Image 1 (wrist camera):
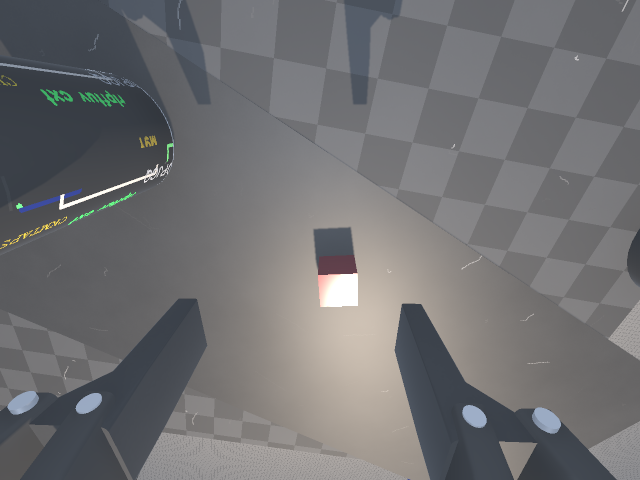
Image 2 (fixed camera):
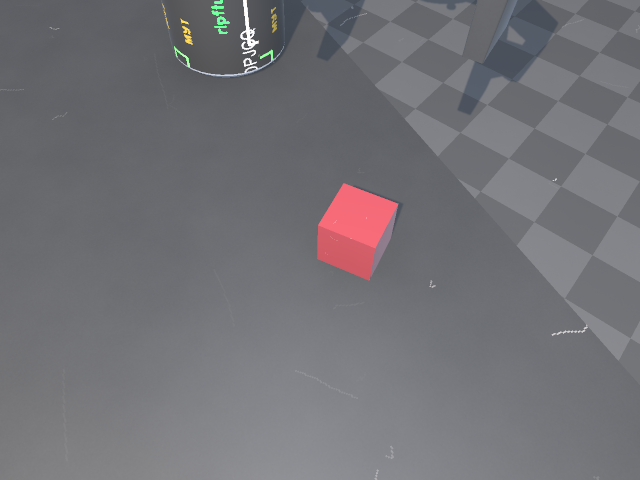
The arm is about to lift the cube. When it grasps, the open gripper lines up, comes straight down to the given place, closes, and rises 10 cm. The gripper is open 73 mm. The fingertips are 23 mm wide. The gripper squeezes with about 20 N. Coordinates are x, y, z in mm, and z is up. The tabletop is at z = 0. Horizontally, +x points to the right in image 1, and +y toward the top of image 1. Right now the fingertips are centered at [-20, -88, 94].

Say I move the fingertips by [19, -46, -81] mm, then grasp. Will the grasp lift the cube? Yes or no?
Yes

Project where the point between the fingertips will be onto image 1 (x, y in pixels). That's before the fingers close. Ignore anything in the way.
[340, 297]

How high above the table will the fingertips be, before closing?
14 mm

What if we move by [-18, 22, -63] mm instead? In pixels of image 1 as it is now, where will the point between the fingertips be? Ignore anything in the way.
[276, 213]

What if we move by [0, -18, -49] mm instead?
[308, 289]

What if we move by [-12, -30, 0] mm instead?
[272, 380]
